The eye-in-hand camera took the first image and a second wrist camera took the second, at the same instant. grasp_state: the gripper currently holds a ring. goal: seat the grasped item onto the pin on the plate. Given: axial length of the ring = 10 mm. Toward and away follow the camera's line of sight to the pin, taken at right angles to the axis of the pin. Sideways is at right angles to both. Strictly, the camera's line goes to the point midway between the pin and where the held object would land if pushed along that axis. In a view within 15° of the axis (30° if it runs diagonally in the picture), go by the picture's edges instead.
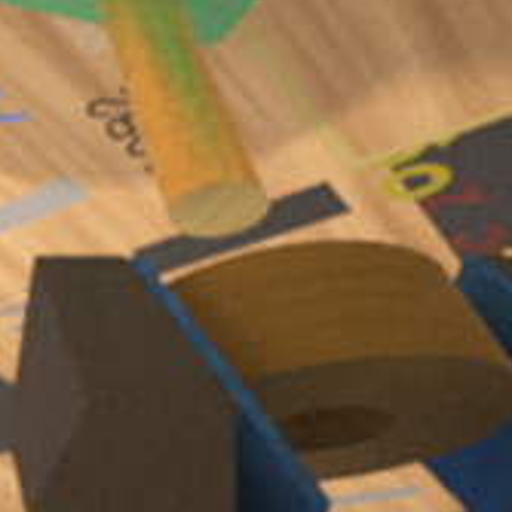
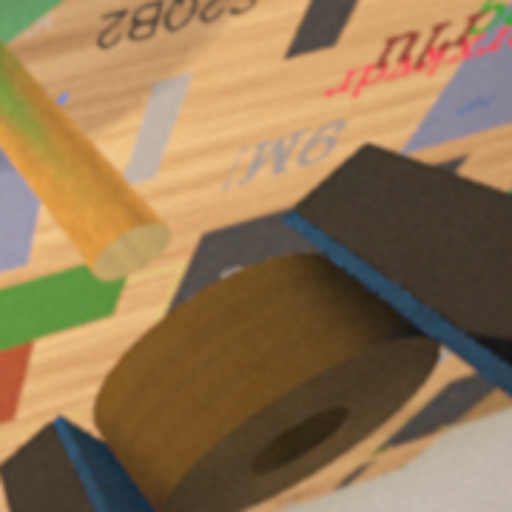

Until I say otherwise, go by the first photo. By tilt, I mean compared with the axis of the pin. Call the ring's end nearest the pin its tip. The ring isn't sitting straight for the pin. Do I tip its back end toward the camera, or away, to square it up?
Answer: Toward
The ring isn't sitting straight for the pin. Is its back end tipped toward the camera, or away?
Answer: Away
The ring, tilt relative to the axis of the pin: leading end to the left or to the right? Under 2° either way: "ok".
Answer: left
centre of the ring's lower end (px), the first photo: (270, 321)
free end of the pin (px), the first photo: (217, 210)
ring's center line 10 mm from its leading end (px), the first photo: (323, 430)
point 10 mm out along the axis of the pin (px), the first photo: (249, 292)
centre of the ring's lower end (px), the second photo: (213, 351)
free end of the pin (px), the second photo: (132, 252)
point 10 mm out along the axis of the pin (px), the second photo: (190, 324)
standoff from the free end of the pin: 13.7 mm
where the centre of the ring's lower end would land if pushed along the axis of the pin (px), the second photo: (130, 249)
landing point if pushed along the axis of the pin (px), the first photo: (223, 205)
